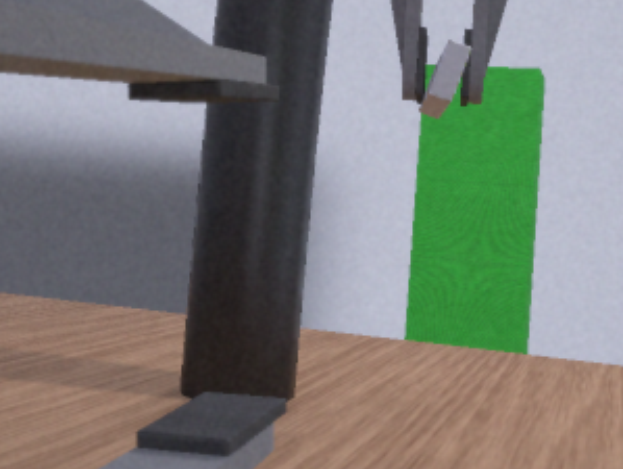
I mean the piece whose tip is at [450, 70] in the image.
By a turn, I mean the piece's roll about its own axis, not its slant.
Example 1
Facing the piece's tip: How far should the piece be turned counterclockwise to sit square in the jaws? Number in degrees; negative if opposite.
17
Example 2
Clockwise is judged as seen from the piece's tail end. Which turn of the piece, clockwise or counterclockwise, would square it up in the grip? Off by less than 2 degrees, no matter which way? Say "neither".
clockwise
